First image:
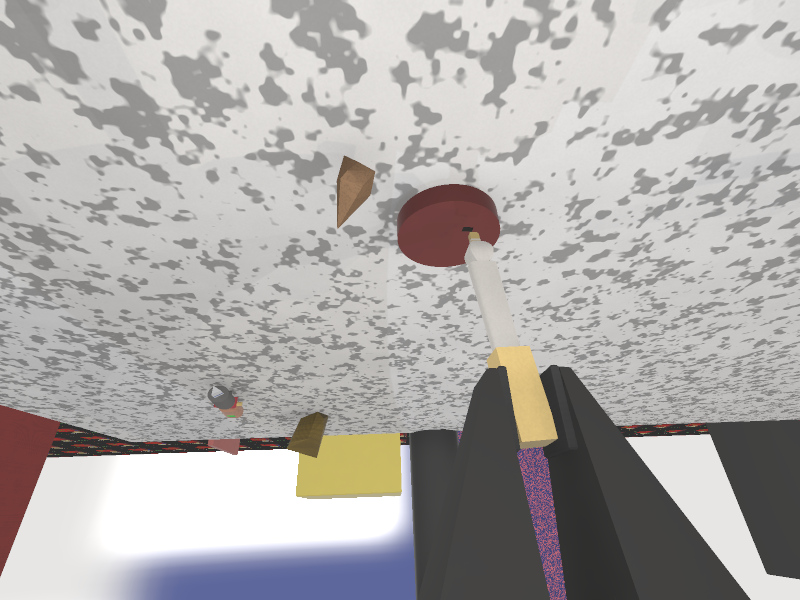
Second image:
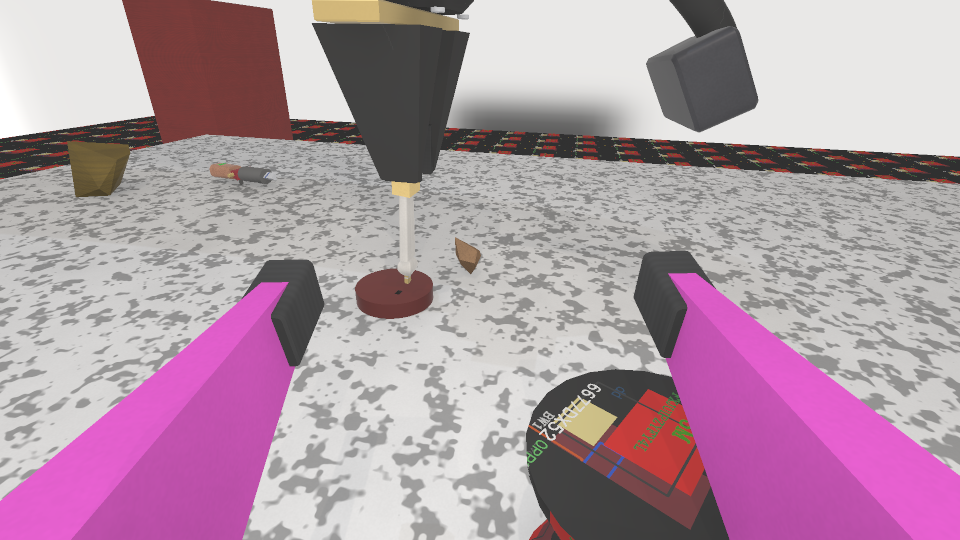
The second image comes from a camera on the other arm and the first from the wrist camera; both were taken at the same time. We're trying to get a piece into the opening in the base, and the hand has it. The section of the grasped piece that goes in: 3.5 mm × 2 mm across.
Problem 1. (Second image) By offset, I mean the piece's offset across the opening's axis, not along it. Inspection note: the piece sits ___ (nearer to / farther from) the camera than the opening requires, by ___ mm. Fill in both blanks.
Nearer to, 2.3 mm
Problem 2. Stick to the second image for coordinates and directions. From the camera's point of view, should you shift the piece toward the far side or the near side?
The far side
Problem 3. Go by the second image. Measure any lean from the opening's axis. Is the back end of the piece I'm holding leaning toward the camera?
Yes.
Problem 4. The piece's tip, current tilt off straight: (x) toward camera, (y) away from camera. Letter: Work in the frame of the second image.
y
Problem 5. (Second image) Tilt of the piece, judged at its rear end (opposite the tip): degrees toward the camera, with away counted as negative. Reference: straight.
5.7°
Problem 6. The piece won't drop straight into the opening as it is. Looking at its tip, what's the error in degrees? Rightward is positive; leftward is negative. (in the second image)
-1.6°
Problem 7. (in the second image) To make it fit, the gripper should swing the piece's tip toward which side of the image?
Right
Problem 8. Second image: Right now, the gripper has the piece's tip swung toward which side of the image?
Left
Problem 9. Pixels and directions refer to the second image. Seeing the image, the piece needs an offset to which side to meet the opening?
The left
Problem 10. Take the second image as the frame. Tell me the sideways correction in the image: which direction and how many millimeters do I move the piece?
Left, 5.1 mm
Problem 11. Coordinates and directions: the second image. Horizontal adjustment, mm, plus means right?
-5.1 mm
